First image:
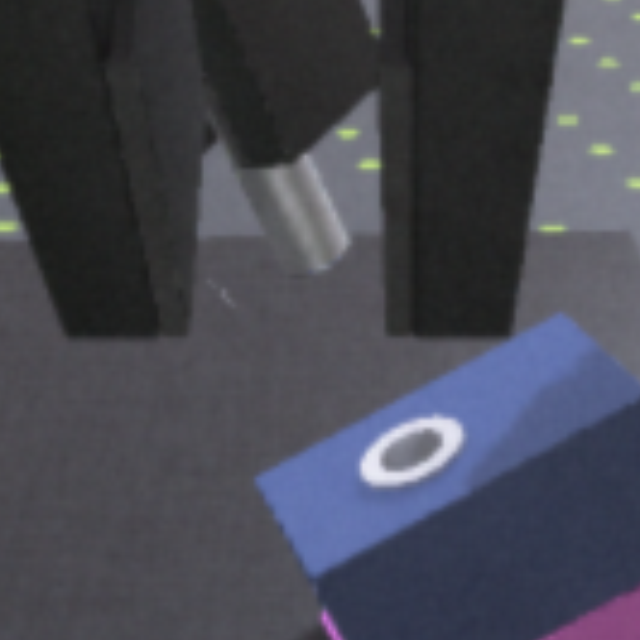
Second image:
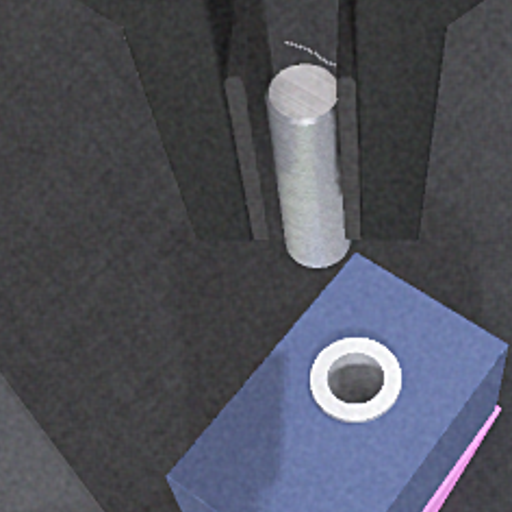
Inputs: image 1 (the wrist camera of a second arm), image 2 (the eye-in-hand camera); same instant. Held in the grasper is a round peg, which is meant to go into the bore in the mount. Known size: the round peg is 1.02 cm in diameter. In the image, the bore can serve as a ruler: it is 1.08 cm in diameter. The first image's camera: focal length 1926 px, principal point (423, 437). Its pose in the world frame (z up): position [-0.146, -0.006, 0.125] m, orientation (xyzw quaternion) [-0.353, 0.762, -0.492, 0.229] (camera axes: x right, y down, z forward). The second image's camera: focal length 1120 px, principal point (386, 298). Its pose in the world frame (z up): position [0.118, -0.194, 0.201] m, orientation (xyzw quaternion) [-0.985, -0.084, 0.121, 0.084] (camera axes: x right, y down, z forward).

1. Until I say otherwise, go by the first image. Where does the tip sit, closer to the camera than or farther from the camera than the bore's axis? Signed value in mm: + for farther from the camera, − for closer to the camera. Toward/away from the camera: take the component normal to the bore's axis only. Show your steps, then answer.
The first image: tip at (316, 257), bore at (411, 450)
The second image: tip at (318, 241), bore at (355, 378)
Let g be the gap along the axis, d the offset away from the first image's camera, and s the offset to the right in the first image
s ≈ -0.3 mm
In the first image it looks 30.4 mm out along the axis: 0.87 g + 0.49 d = 30.4
In the second image it looks 21.7 mm out along the axis: 0.44 g - 0.63 d - 0.64 s = 21.7
Solving: g = 38.9 mm, d = -7.0 mm
So: -7.0
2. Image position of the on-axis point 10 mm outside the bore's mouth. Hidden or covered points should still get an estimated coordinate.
(386, 398)
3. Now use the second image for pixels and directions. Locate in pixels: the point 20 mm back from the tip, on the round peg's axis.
(310, 164)
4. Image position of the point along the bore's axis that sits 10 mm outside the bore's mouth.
(354, 353)
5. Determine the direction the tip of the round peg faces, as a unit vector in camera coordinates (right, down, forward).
[0.00, 0.50, 0.87]
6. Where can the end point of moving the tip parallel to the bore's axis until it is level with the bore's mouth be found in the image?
(329, 354)
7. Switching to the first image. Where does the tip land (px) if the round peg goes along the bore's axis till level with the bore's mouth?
(419, 471)
